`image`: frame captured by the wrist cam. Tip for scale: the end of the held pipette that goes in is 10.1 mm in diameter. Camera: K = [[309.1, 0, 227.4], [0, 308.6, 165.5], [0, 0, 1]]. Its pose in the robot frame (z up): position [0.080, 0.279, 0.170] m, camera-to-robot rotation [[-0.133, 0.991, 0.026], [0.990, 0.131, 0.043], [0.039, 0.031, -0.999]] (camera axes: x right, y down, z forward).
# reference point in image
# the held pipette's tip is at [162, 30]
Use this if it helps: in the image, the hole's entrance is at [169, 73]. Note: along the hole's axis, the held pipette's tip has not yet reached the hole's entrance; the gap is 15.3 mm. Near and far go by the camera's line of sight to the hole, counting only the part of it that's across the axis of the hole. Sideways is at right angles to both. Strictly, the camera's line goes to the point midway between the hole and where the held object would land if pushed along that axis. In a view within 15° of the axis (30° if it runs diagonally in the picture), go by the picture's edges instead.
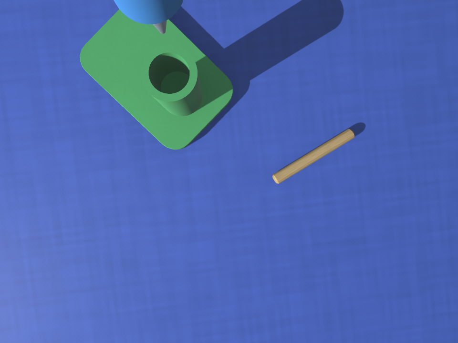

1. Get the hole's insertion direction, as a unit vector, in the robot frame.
[0.00, 0.00, -1.00]
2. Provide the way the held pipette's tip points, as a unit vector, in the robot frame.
[-0.01, -0.04, -1.00]
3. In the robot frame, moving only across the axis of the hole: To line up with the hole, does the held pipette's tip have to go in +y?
yes
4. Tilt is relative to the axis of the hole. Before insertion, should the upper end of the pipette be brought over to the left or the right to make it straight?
left
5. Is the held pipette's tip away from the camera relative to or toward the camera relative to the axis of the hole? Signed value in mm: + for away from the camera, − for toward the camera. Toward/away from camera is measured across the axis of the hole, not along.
8.8
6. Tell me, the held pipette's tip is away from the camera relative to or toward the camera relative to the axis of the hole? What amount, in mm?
away, 8.8 mm
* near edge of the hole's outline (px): [178, 91]
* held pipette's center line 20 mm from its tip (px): [153, 1]
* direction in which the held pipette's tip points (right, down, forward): [-0.08, -0.05, 1.00]
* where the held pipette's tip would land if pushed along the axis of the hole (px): [169, 47]
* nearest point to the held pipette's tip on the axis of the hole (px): [162, 60]
